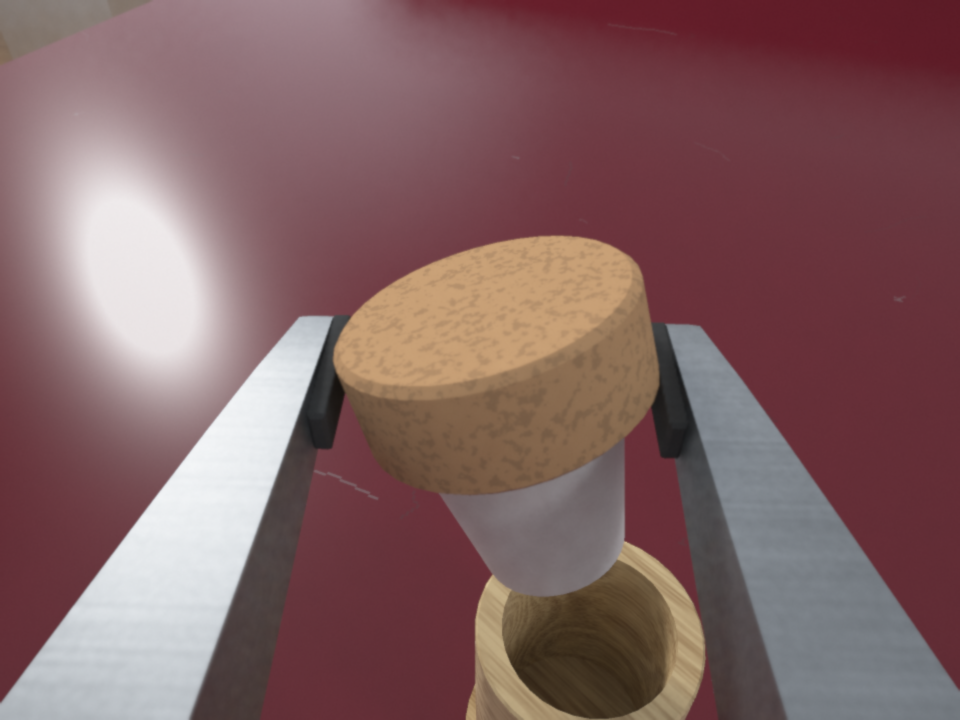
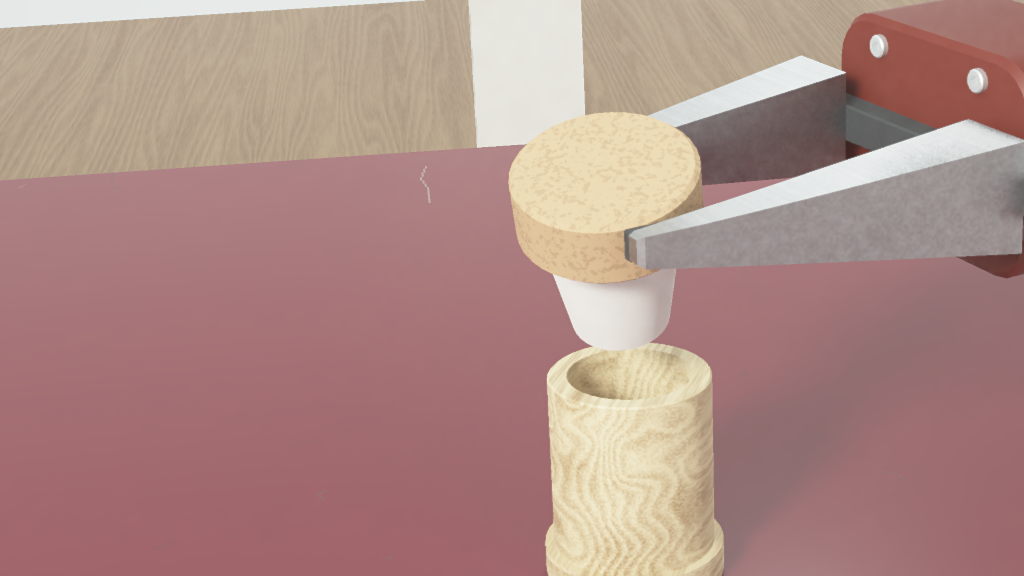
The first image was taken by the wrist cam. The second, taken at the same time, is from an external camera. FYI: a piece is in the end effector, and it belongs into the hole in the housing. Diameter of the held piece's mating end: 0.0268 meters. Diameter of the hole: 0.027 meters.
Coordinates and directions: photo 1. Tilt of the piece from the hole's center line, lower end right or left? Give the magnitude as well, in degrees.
right, 18.2°
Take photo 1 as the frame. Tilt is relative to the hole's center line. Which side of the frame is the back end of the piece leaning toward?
Left
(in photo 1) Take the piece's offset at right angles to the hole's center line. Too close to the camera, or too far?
Too far.
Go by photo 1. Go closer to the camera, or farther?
Closer.
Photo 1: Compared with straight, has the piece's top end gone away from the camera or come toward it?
Away
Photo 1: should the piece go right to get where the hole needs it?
yes
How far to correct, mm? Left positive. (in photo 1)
-7.2 mm
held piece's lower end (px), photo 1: (554, 540)
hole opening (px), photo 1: (589, 628)
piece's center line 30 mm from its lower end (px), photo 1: (501, 367)
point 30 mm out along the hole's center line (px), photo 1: (613, 513)
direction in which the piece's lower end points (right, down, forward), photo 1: [0.26, 0.84, 0.48]
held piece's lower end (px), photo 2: (621, 317)
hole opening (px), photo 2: (629, 373)
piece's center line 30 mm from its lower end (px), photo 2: (608, 204)
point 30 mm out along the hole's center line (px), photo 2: (625, 241)
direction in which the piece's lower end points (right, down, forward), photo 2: [0.12, 0.75, 0.65]
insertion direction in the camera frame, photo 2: [0.05, 0.93, 0.36]
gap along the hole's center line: 16.3 mm
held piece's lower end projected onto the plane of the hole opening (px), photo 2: (623, 388)
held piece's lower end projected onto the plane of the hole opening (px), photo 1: (547, 598)
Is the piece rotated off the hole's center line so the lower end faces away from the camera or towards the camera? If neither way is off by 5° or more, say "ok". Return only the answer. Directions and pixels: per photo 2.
away
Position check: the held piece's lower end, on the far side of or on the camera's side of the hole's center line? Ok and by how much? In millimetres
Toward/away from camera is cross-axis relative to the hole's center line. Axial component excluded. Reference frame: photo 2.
camera's side, 7.9 mm
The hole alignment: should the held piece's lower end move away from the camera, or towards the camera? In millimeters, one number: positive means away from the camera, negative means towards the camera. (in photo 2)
7.9
